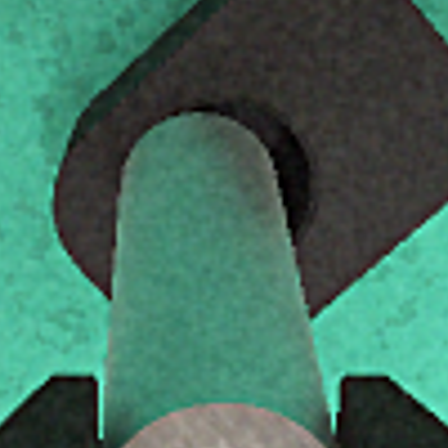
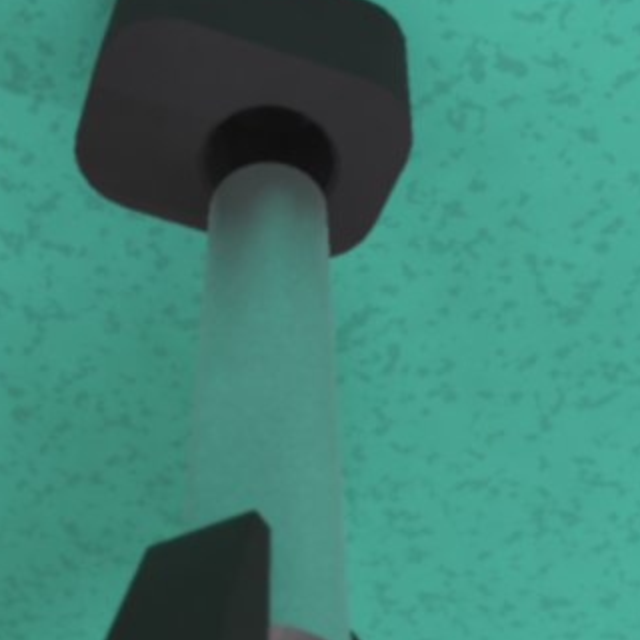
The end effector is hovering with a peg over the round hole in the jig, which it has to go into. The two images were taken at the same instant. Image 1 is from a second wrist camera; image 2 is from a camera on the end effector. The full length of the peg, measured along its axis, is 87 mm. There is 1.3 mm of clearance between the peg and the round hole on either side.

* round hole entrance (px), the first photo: [226, 189]
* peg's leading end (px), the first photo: [198, 190]
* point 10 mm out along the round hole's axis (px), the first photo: [229, 207]
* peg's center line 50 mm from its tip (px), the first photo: [209, 338]
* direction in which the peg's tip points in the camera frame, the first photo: [0.00, -0.43, 0.90]
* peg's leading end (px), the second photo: [268, 213]
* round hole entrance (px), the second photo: [268, 166]
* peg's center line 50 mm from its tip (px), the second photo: [265, 428]
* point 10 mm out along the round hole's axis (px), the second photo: [264, 201]
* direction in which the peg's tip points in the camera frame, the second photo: [0.05, -0.63, 0.78]
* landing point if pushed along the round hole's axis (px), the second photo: [270, 186]
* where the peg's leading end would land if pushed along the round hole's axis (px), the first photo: [198, 177]
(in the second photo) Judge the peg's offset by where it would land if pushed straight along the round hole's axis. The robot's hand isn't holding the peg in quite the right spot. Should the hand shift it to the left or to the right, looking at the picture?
It should shift it to the left.
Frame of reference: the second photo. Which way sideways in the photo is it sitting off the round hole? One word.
right
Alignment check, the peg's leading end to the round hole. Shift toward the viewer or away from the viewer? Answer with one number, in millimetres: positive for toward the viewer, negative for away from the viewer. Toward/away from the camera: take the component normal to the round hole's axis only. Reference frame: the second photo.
4
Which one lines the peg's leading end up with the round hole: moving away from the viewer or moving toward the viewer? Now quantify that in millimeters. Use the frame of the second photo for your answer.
toward, 4 mm
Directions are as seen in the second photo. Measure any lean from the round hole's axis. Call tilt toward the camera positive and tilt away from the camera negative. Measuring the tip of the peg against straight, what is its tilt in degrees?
-2.3°
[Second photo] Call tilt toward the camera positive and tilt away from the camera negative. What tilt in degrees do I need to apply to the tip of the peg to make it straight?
+2.3°
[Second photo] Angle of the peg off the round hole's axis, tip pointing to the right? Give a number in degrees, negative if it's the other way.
-2.4
